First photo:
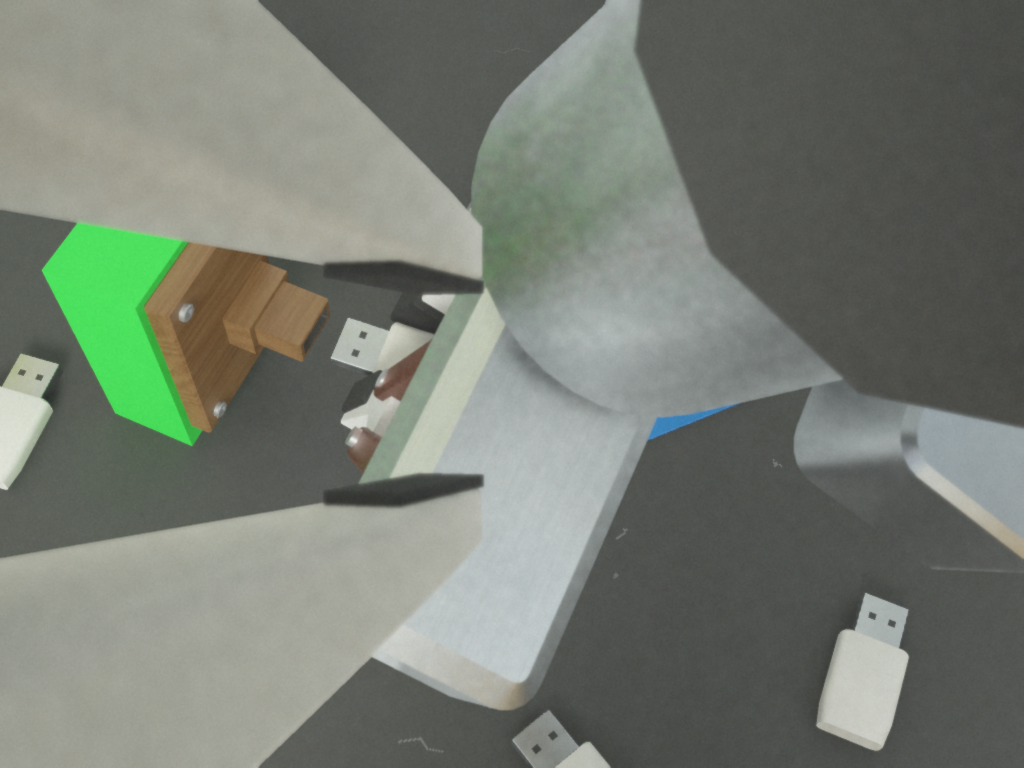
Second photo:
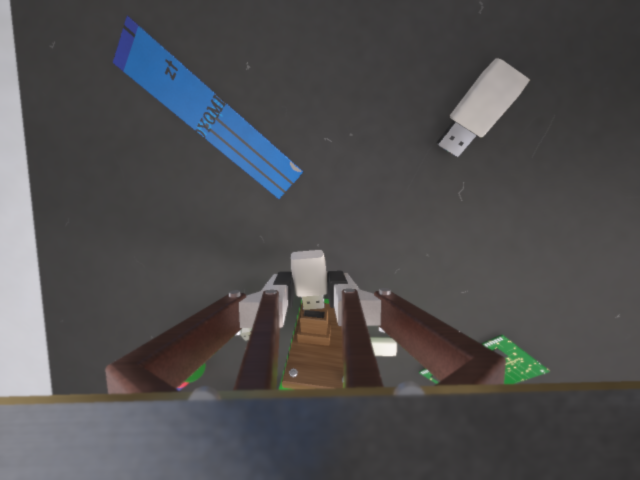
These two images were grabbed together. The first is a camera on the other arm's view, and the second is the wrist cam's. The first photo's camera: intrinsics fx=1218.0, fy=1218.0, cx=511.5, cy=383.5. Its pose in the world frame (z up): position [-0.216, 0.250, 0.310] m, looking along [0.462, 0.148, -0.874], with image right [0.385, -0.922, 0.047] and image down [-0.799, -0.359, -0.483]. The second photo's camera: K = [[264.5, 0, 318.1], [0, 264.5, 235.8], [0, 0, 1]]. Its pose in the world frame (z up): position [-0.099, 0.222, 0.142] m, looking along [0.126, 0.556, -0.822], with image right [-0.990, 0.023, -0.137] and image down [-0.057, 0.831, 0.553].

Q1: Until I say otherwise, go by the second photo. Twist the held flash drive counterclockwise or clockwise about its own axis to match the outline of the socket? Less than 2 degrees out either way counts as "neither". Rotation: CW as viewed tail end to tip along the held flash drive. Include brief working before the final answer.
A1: Across its tip, its midline runs from [303, 307] to [324, 305]
Matched to the socket, that would run from [304, 305] to [324, 306]
So it's rolled about 9° counterclockwise
Answer: clockwise
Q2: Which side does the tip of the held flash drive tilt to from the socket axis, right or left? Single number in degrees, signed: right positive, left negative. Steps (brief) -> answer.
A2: Tip at [314, 306]
30 mm back along its center line: [308, 266]
If it were straight, that would be at [312, 266]
The difference has a component of 4.2 px left
At about 1.92 px/mm, that's 4.2 / 1.92 = 2.2 mm
Its tail end leans asin(2.2 / 30) = 4° that way, so its tip points right
Answer: 4
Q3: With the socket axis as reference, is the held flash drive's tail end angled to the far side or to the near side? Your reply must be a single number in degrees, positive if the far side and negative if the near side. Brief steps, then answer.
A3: If it were straight, the held flash drive would be seen about 41° from end-on
It's seen about 43° from end-on
Its tail end leans 43 - 41 = 2° to the far side, so its tip points to the near side
Answer: 2
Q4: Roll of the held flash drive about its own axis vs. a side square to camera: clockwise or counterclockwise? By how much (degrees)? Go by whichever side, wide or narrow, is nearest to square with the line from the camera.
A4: 5 degrees clockwise
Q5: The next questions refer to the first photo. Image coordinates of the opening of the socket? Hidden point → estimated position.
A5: [315, 330]
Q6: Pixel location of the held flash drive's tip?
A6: [339, 340]
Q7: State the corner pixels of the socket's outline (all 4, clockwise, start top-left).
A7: [326, 307], [327, 317], [305, 354], [303, 344]
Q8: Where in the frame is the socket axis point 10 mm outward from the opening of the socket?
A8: [350, 344]
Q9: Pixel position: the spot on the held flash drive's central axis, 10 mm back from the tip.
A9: [375, 352]
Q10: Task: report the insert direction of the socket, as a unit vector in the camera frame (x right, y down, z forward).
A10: [-0.92, -0.37, 0.15]
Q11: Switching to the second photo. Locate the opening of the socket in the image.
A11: [314, 314]
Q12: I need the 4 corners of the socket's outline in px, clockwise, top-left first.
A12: [304, 309], [324, 311], [323, 318], [303, 316]
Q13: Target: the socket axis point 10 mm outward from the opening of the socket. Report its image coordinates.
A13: [313, 302]
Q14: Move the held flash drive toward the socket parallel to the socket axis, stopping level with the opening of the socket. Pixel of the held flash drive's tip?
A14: [314, 314]
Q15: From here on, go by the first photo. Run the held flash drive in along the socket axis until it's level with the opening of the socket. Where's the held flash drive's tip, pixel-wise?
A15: [315, 330]
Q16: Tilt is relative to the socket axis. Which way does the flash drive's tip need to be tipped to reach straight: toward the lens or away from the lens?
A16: Away from the lens, by 2°.
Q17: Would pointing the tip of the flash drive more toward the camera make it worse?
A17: Yes
